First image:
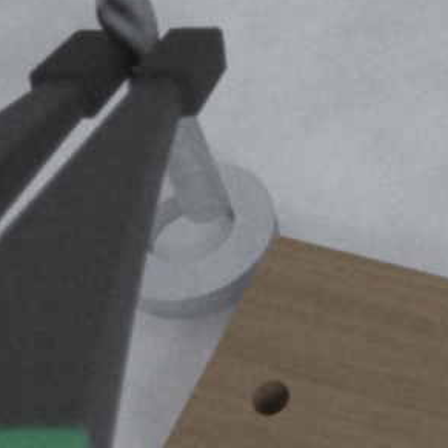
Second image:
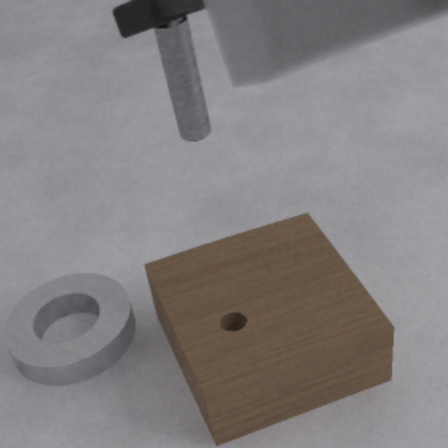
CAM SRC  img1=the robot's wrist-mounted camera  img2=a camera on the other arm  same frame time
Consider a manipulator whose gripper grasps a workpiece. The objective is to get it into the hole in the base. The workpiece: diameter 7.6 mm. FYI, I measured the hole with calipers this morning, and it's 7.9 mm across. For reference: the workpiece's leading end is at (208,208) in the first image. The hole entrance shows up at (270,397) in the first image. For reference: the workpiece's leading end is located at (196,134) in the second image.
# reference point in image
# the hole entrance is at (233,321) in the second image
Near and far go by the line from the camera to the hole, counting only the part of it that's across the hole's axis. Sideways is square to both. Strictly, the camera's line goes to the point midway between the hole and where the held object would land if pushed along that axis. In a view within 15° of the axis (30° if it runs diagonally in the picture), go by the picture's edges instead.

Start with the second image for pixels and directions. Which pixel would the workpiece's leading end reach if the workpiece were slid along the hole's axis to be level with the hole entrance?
(225,319)

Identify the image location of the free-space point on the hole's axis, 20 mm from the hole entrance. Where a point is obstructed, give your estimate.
(225,268)

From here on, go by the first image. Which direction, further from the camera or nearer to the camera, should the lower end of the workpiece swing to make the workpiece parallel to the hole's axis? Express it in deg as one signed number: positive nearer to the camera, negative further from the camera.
-3.2

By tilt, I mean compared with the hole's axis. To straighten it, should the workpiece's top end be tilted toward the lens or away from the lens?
Toward the lens, 3.2 degrees.

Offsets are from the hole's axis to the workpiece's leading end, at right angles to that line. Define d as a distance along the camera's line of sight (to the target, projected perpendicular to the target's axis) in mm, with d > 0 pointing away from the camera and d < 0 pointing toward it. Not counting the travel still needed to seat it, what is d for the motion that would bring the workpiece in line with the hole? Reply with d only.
-3

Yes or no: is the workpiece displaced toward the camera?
No

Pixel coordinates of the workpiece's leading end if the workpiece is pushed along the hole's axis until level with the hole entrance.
(267,386)

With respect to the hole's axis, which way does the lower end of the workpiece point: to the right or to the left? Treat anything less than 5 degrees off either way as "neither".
neither

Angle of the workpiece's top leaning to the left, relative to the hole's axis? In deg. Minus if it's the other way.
3.1

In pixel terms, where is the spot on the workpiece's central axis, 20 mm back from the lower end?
(173,126)

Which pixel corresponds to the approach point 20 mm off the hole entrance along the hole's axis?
(254,348)

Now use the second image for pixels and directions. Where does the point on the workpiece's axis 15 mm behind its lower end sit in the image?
(183,80)

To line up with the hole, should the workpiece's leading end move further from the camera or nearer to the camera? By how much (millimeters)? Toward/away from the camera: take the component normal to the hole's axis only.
Nearer, 2 mm

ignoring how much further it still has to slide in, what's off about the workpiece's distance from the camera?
it's too far

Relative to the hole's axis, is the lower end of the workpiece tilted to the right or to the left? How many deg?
Right, 4.4 degrees

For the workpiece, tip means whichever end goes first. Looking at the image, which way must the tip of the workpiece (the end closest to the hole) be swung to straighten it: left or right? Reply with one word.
left
